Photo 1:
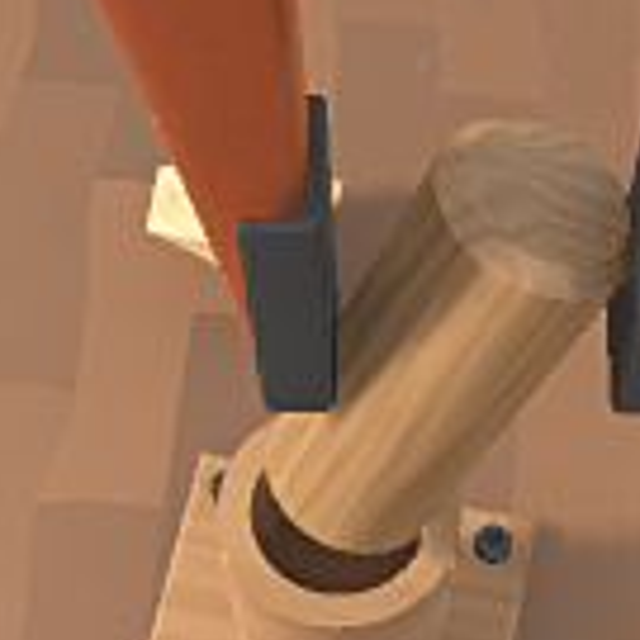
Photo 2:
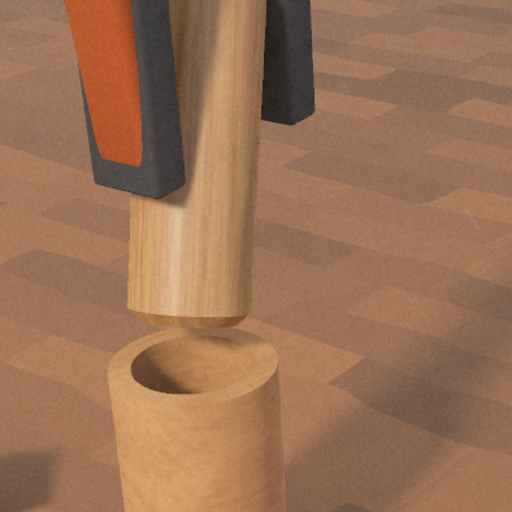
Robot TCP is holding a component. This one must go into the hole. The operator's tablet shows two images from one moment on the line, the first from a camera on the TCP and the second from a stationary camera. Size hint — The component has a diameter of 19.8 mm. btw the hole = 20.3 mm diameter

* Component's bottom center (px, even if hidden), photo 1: (346, 480)
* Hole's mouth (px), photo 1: (339, 510)
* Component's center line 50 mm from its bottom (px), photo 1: (538, 207)
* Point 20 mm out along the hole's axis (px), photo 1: (339, 436)
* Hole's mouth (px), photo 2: (192, 364)
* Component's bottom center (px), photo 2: (188, 322)
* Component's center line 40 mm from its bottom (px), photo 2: (199, 62)
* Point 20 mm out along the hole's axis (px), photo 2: (182, 249)
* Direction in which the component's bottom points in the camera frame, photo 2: [-0.05, 0.97, 0.22]
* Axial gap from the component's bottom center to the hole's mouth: 7 mm
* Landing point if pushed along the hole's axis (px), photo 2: (192, 361)
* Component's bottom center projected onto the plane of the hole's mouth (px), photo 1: (345, 505)
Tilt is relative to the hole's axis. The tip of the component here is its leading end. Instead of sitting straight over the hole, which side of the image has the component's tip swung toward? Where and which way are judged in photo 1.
Left
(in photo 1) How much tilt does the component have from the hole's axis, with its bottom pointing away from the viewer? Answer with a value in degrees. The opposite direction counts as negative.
-7
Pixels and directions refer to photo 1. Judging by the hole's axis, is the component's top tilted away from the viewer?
Yes
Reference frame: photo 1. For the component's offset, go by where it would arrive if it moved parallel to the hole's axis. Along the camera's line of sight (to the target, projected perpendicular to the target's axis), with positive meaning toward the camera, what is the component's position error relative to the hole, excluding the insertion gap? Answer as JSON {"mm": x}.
{"mm": -1}
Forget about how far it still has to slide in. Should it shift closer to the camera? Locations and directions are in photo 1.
Yes
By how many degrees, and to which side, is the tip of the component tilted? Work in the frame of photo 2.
7° to the left
